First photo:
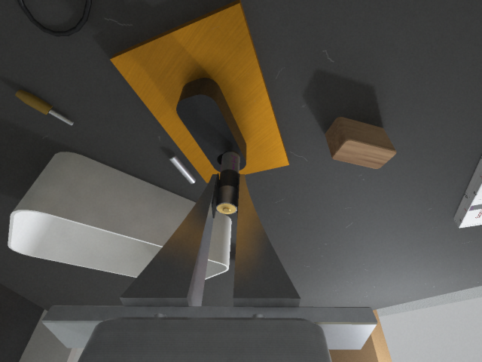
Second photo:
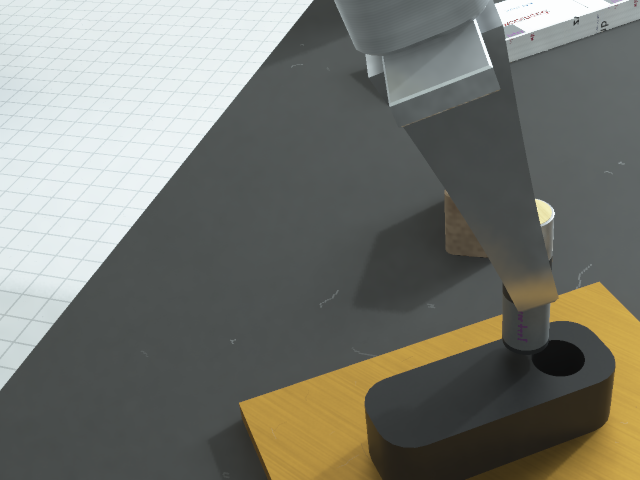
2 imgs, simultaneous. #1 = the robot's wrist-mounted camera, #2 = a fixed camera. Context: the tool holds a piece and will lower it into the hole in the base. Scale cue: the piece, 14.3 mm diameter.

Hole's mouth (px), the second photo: (557, 357)
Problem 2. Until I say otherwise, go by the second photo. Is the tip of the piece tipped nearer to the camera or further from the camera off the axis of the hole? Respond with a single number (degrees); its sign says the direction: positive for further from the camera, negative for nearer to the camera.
1
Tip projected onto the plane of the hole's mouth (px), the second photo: (524, 350)
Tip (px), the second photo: (525, 339)
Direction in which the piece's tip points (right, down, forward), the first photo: [0.03, -0.77, 0.64]
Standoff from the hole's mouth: 4 mm
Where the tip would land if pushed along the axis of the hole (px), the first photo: (231, 152)
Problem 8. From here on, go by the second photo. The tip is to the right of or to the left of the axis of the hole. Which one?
Left
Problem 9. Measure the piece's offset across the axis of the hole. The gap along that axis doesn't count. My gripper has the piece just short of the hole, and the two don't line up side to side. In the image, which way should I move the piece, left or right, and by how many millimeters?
Right, 10 mm
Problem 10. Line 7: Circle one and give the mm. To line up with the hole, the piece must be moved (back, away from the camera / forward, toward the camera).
Forward, toward the camera, 2 mm
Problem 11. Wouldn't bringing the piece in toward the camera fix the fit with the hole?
Yes
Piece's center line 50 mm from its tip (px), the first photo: (226, 209)
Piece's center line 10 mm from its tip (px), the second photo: (525, 316)
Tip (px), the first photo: (231, 156)
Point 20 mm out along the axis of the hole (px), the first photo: (225, 178)
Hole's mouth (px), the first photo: (226, 160)
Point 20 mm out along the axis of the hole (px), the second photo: (561, 309)
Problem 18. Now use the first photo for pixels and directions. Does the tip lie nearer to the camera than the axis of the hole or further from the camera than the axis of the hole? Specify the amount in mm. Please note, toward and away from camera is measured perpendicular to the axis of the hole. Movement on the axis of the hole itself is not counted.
Nearer, 10 mm
